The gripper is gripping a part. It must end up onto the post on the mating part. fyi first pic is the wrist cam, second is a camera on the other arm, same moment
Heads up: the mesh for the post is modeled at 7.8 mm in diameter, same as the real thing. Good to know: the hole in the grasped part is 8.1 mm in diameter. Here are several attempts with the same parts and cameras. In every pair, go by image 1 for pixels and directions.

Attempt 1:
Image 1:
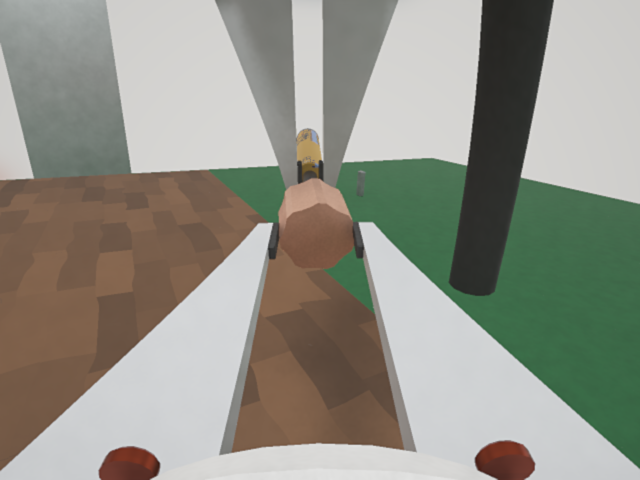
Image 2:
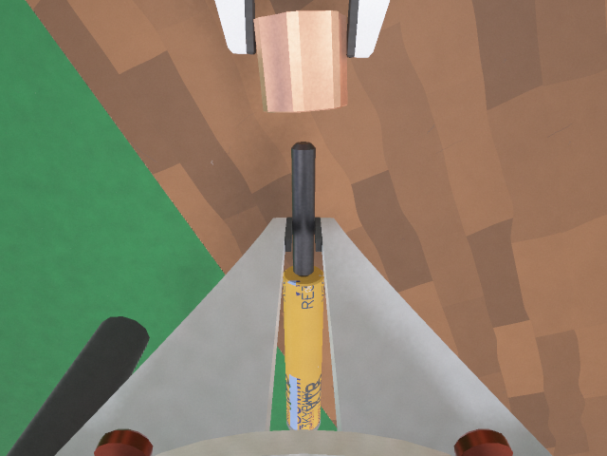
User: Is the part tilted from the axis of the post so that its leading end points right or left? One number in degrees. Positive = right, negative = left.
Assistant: -4
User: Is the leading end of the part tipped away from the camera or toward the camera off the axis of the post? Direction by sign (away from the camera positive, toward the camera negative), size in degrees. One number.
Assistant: -1
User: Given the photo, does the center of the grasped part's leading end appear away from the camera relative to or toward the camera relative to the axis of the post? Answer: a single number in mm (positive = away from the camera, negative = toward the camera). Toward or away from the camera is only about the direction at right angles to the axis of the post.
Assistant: -8
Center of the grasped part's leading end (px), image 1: [311, 209]
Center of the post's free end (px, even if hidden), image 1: [312, 216]
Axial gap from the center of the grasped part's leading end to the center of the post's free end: 11 mm

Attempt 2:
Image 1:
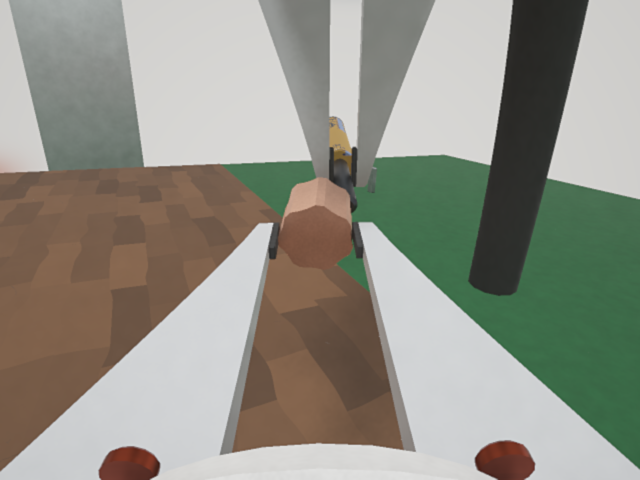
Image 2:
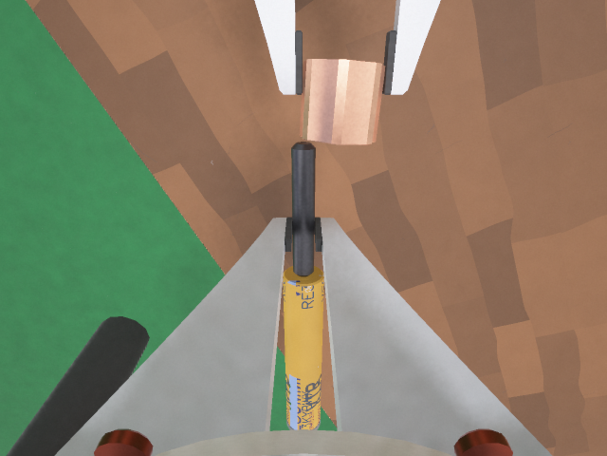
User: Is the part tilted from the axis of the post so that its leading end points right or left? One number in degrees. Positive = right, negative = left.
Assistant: 4
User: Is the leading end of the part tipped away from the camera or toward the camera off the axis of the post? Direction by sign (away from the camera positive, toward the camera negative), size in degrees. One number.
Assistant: -2
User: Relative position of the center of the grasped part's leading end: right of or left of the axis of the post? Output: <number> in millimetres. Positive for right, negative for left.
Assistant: -11
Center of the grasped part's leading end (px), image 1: [319, 208]
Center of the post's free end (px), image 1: [347, 206]
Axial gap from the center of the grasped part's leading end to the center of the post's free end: 1 mm

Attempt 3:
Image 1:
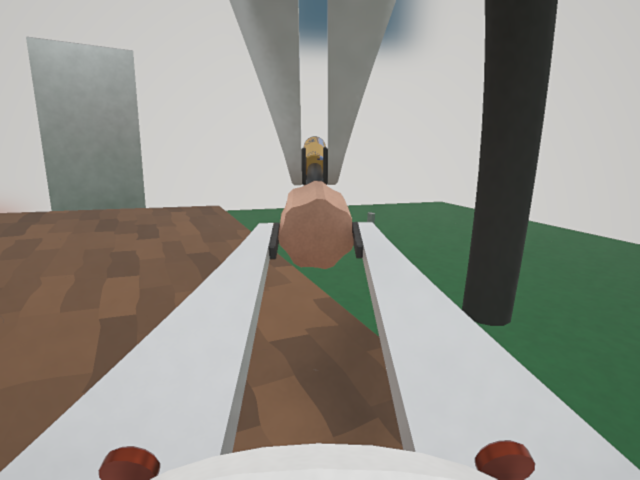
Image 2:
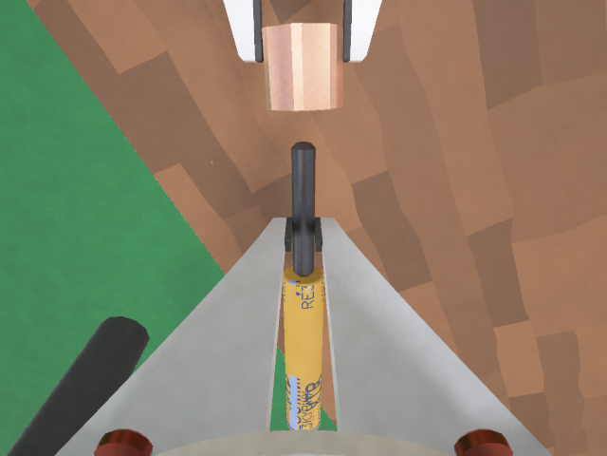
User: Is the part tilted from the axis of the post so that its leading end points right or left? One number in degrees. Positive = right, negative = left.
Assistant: -2
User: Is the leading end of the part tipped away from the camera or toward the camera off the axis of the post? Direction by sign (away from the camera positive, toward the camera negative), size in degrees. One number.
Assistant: -1
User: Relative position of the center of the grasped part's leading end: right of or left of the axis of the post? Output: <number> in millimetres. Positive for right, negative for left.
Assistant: 0
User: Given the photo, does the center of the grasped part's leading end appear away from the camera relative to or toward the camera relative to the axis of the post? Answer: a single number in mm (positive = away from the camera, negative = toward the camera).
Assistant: 4
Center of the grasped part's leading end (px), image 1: [314, 213]
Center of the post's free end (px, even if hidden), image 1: [314, 194]
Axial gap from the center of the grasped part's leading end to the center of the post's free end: 10 mm

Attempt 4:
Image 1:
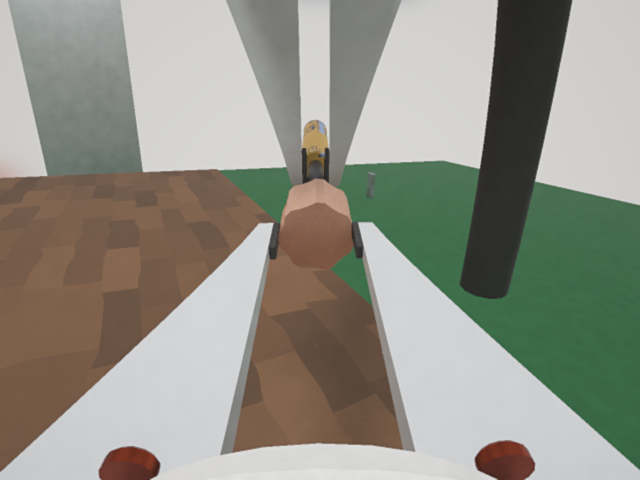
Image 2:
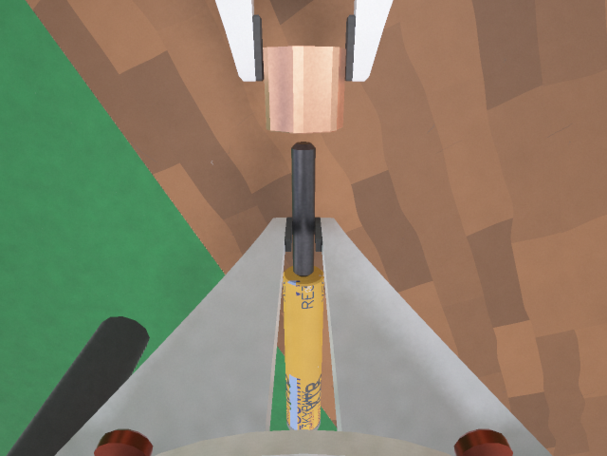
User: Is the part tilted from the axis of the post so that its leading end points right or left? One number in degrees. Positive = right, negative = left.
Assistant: 0
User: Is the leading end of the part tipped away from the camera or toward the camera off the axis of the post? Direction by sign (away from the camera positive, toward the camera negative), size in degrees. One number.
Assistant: 0
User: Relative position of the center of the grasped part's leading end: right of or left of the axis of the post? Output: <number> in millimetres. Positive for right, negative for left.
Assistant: 0
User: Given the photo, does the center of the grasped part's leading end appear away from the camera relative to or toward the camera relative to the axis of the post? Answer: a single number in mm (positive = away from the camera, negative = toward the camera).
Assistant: 0
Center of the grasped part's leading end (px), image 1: [316, 210]
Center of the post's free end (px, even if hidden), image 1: [316, 205]
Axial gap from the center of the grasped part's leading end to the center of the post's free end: 5 mm

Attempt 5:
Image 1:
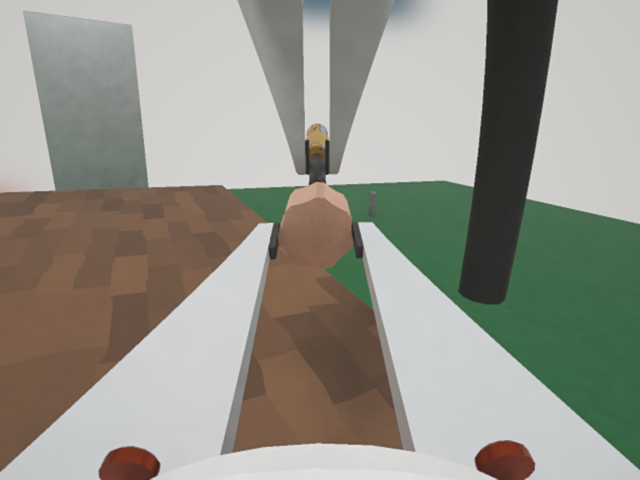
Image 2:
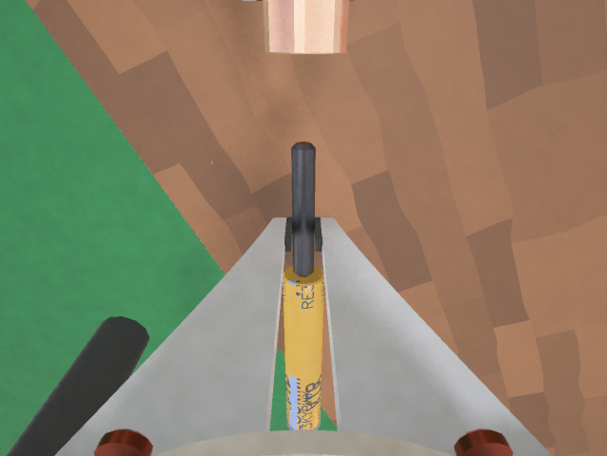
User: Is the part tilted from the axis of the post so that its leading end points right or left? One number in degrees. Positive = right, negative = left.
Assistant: 1
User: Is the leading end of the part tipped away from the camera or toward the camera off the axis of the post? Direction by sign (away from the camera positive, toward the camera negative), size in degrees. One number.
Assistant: 4
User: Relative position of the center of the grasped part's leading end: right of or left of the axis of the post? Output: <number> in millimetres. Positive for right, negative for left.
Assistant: 0
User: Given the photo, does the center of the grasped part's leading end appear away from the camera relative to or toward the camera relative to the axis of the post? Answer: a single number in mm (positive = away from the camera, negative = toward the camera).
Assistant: 3
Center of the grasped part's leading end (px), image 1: [316, 214]
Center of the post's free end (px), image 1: [317, 185]
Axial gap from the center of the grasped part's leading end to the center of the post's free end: 26 mm
